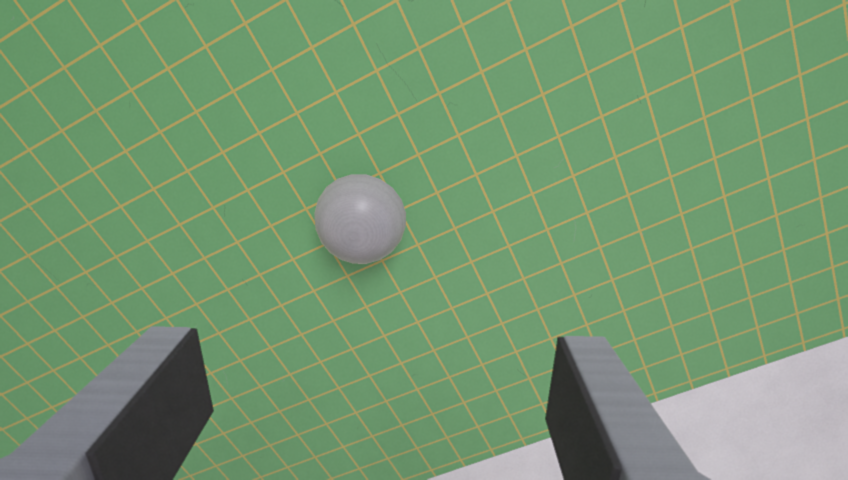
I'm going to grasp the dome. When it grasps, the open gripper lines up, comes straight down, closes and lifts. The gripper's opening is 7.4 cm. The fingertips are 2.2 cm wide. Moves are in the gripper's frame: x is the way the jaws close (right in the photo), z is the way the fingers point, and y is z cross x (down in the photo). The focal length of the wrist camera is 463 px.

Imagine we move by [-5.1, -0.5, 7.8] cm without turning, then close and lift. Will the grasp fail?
Yes

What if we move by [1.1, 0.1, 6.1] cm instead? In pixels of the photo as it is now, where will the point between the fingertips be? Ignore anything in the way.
[430, 260]

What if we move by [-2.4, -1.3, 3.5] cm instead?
[302, 252]
